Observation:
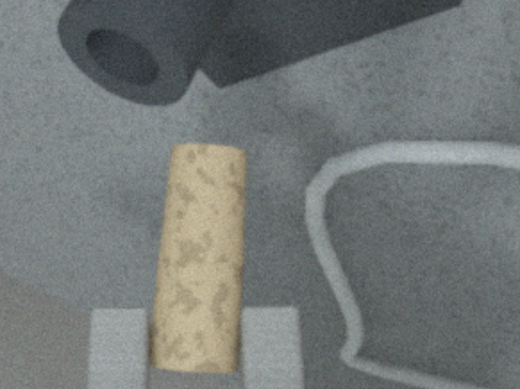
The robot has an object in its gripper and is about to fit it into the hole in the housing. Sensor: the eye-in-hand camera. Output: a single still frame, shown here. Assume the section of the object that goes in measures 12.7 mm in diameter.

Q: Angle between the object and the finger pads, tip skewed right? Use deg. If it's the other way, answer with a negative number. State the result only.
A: 5
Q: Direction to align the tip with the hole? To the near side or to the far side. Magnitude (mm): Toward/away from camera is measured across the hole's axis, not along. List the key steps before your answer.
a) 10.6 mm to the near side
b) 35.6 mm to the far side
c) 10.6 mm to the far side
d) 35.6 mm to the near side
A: Tip at [209, 150], hole at [122, 58]
Gap along the axis ≈ 13.1 mm
Pushed straight in, it lands at [242, 84]
Its miss has a component of 37.2 px to the near side
Scale that way ≈ 3.51 px/mm
Offset = 37.2 / 3.51 = 10.6 mm
So: c
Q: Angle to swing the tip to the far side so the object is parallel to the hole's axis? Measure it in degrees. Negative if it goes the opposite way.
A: 17
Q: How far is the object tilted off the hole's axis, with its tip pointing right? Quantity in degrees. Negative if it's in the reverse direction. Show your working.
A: Tip at [209, 150]
30 mm back along its center line: [193, 351]
If it were straight, that would be at [122, 323]
The difference has a component of 83.6 px right
At about 6.94 px/mm, that's 83.6 / 6.94 = 12.0 mm
Its back end leans asin(12.0 / 30) = 24° that way, so its tip points left
So: -24
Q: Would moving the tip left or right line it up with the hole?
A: left
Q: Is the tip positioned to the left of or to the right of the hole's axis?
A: right
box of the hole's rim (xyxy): [86, 28, 158, 85]
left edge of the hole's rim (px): [86, 37]
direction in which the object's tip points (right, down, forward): [0.08, -1.00, 0.00]
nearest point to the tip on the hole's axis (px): [86, 120]
